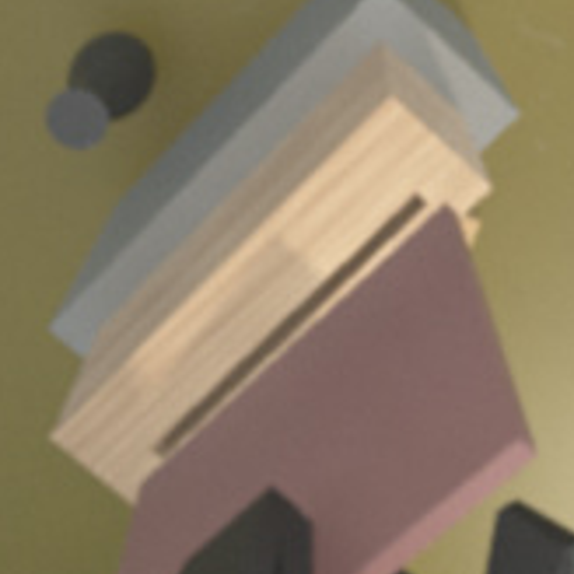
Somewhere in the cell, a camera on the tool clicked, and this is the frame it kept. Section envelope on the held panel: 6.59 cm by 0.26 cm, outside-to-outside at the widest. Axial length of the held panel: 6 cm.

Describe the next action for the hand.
Move the held panel 1.6 mm left and 6.6 mm to the far side. Then push it straight in.
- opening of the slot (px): (283, 331)
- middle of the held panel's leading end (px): (291, 353)
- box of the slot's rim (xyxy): [149, 191, 429, 459]
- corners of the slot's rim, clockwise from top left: (149, 449), (416, 191), (429, 203), (161, 459)
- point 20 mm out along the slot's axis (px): (277, 392)
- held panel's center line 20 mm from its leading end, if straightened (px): (285, 426)
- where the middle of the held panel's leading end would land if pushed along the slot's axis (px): (296, 297)
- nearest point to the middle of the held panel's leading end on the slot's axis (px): (277, 391)
